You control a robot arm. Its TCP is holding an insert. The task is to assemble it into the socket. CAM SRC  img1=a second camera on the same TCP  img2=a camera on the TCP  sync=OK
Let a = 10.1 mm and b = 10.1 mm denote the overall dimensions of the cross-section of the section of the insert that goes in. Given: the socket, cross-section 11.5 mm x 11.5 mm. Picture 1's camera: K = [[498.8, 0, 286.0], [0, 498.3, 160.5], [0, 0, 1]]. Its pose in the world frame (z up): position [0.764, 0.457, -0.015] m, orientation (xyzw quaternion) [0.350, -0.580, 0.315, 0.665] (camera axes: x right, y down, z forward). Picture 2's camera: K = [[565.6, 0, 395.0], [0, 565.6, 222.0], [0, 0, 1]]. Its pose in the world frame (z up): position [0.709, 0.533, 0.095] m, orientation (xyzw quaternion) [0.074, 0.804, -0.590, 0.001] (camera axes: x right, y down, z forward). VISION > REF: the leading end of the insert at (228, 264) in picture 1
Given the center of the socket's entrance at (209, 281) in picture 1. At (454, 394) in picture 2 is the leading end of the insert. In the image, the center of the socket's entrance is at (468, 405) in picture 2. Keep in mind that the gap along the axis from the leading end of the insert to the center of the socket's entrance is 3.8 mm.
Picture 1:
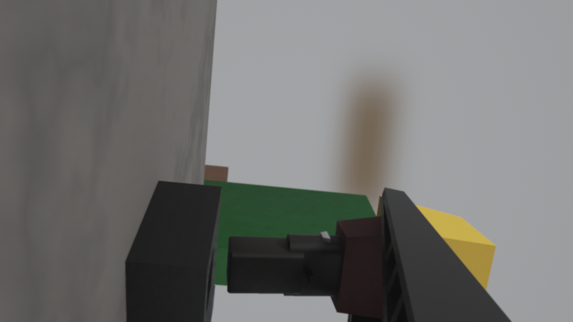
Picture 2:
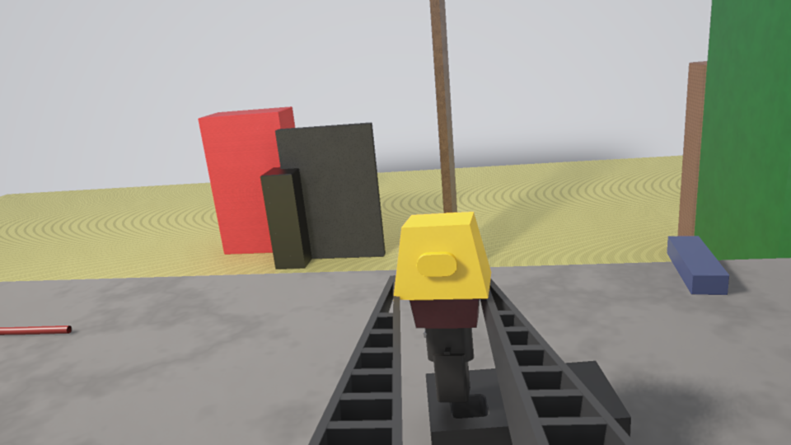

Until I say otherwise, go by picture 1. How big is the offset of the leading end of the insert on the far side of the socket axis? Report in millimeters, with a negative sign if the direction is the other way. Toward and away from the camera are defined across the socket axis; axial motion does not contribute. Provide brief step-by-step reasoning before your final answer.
Picture 1: tip at (228, 264), socket at (209, 281)
Picture 2: tip at (454, 394), socket at (468, 405)
Let g be the gap along the axis, d the offset away from picture 1's camera, and s the offset downward in picture 1
s ≈ -4.3 mm
In picture 1 it looks 3.7 mm out along the axis: 1.0 g + 0.04 d = 3.7
In picture 2 it looks -4.6 mm across the axis (right is positive): 0.57 d + 0.82 s = -4.6
Solving: g = 3.8 mm, d = -1.9 mm
Answer: -1.9
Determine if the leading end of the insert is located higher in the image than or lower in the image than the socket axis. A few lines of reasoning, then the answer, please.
Tip at (228, 264), socket at (209, 281)
Gap along the axis ≈ 3.8 mm
Pushed straight in, it lands at (211, 262)
Its miss has a component of 19.2 px up in the image
Scale that way ≈ 4.5 px/mm
Offset = 19.2 / 4.5 = 4.3 mm
Answer: higher
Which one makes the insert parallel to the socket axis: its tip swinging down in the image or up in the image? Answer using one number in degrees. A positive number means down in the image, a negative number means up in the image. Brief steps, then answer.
Tip at (228, 264)
50 mm back along its center line: (434, 267)
If it were straight, that would be at (440, 281)
The difference has a component of 14.0 px up in the image
At about 4.26 px/mm, that's 14.0 / 4.26 = 3.3 mm
Its back end leans asin(3.3 / 50) = 4° that way, so its tip points down in the image
Answer: -4
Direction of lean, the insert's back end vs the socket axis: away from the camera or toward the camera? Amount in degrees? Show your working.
Tip at (228, 264)
50 mm back along its center line: (434, 267)
If it were straight, that would be at (440, 281)
The difference has a component of 4.9 px away from the camera
At about 1.65 px/mm, that's 4.9 / 1.65 = 3.0 mm
Its back end leans asin(3.0 / 50) = 3° that way, so its tip points toward the camera
Answer: away, 3°
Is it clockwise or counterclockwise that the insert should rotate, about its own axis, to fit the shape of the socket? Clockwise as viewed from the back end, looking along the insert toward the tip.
counterclockwise
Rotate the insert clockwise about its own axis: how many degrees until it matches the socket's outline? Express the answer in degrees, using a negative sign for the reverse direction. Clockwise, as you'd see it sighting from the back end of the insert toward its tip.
-11
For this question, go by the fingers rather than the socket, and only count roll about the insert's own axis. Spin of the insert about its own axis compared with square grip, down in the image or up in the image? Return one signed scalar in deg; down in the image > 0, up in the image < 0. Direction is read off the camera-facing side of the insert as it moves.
-12
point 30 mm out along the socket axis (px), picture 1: (338, 292)
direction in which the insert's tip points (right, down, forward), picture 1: [-0.99, -0.05, -0.15]
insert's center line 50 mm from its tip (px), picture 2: (441, 248)
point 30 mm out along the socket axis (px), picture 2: (464, 323)
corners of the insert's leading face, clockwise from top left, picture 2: (441, 387), (469, 387), (467, 403), (437, 402)
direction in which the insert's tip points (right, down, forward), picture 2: [0.10, 0.97, 0.22]
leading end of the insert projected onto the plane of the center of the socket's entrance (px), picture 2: (454, 404)
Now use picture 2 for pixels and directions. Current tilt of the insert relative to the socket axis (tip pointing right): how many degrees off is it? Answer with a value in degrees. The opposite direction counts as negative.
+1
